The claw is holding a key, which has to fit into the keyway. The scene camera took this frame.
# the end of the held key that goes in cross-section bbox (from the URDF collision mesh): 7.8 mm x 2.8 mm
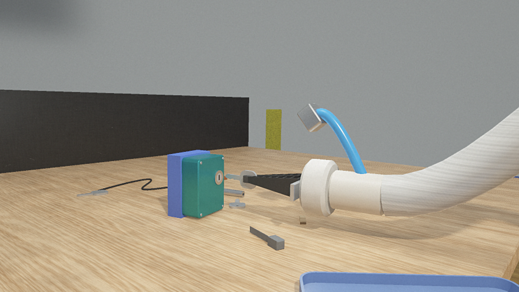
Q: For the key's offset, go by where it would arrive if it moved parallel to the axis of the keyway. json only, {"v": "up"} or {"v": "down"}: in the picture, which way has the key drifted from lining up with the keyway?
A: {"v": "up"}
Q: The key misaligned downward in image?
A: No
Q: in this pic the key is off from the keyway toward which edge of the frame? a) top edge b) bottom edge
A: a
